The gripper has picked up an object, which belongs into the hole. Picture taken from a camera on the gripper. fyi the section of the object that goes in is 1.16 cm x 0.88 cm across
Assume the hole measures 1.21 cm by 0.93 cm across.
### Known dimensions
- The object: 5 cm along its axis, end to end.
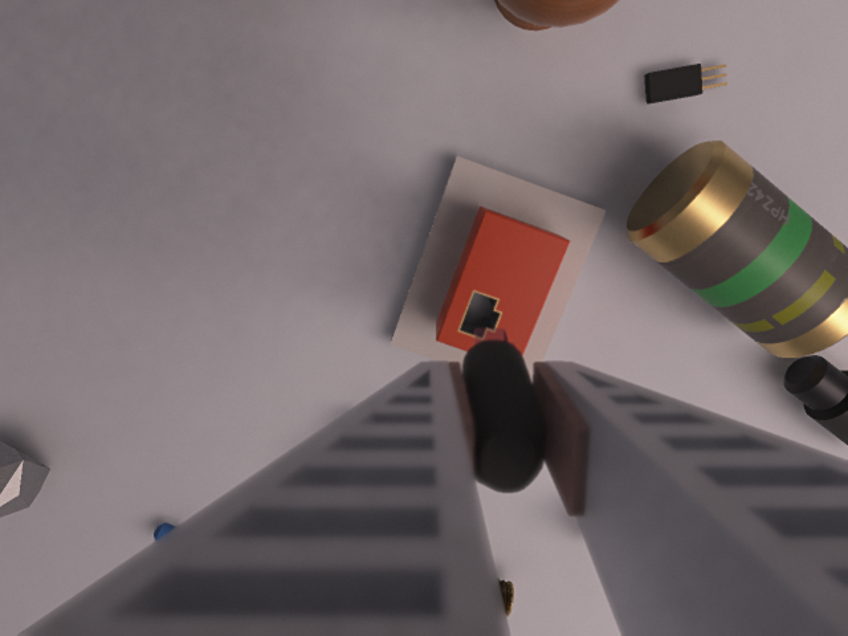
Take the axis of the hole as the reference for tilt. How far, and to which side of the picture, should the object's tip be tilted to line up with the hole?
2° to the left
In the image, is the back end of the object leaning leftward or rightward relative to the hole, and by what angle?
Leftward, 2°
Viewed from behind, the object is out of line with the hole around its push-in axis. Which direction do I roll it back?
Clockwise
